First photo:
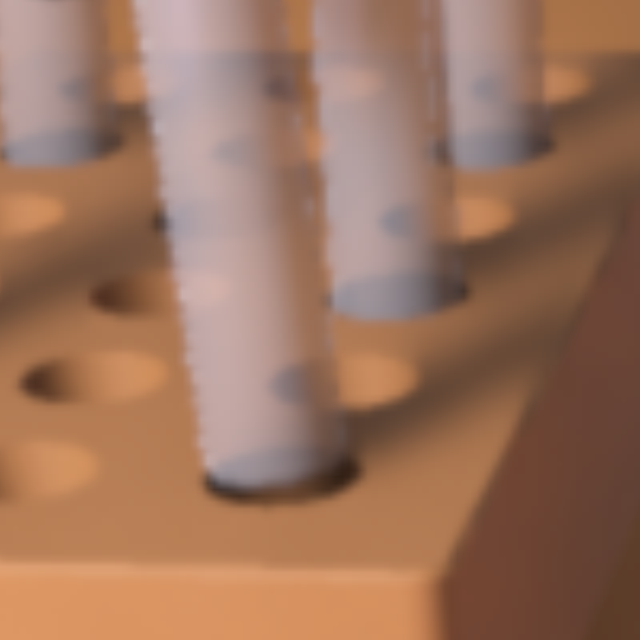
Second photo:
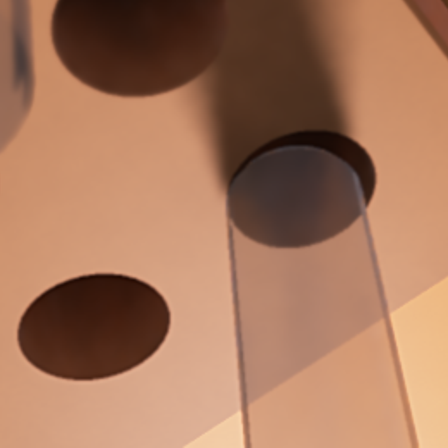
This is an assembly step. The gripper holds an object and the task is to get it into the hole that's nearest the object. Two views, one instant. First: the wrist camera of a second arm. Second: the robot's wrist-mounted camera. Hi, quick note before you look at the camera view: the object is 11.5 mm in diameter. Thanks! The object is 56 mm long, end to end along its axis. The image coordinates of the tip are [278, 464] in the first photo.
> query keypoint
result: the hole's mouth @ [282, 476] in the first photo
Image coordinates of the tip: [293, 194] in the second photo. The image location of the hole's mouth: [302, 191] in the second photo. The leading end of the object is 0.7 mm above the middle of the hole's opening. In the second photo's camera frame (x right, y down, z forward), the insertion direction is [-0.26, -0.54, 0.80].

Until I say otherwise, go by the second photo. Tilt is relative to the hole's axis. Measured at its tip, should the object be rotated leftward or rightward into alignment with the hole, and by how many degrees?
Leftward, 6°
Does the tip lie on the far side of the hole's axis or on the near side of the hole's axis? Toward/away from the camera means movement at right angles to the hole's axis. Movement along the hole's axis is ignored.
Near side
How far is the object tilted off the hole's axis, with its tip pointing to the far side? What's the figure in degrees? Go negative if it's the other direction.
+1
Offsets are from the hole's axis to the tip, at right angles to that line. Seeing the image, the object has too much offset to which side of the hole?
The left
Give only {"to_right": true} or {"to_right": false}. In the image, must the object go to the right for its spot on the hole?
{"to_right": true}
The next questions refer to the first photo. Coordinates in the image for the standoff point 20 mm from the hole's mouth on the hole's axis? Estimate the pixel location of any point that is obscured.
[265, 240]
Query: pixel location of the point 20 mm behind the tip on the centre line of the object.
[242, 225]
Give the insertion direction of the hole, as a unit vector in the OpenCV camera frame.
[0.06, 0.94, 0.33]
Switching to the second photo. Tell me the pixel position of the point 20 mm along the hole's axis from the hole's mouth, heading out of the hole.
[360, 370]
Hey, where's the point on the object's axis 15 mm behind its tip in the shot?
[313, 327]
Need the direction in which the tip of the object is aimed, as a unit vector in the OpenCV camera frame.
[-0.16, -0.55, 0.82]
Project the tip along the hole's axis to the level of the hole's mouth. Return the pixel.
[291, 189]
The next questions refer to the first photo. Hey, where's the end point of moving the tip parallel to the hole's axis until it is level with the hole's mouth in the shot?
[278, 472]
